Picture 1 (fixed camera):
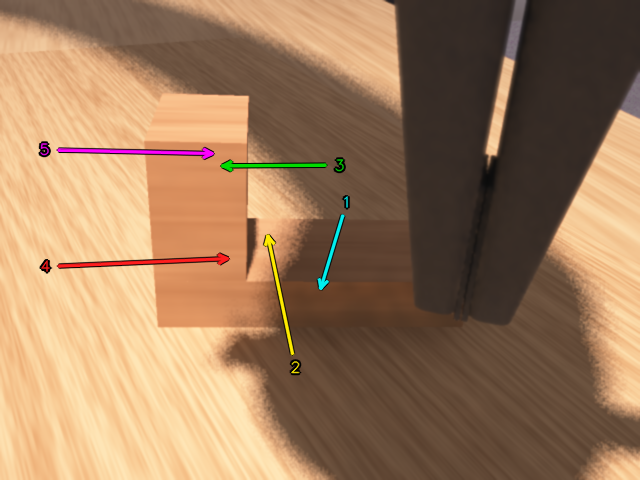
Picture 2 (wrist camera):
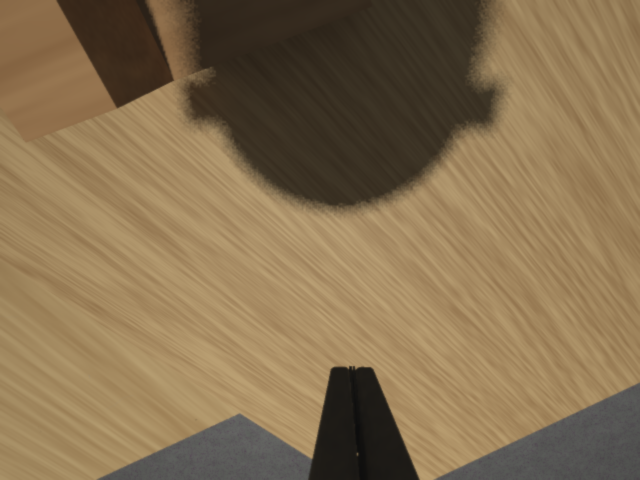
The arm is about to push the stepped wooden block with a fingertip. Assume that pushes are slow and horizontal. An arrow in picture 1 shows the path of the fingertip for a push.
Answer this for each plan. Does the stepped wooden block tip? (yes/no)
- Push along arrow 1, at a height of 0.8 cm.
no
